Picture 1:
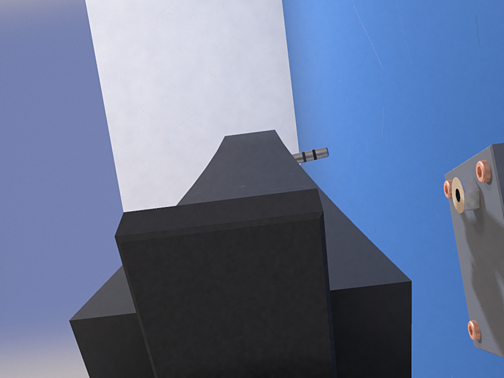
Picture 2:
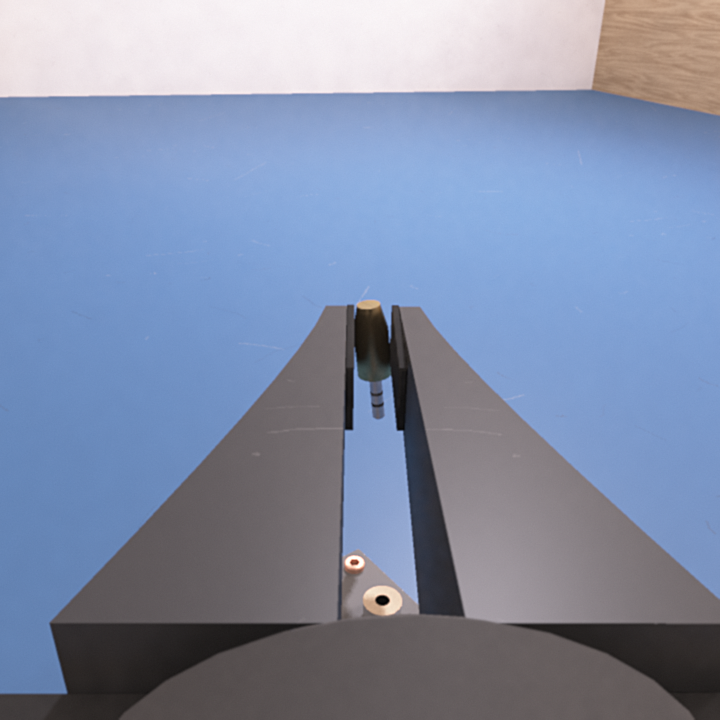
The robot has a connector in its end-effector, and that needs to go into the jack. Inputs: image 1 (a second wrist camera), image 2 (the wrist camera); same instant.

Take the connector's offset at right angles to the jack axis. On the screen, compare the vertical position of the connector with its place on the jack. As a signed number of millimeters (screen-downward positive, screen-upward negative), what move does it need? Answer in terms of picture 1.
+17.6 mm
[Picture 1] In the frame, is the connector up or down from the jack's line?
It's up from the line in the frame.
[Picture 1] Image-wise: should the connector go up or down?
Down
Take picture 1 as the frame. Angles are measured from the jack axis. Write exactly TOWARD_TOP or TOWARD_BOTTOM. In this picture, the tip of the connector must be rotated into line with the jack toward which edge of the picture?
TOWARD_BOTTOM
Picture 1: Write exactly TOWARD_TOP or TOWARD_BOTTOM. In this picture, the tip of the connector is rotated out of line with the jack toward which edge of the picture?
TOWARD_TOP
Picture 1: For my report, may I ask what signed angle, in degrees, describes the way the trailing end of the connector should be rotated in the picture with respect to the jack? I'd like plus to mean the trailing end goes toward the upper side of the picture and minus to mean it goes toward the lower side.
+5°
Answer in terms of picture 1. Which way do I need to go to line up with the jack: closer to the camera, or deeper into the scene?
Closer to the camera.
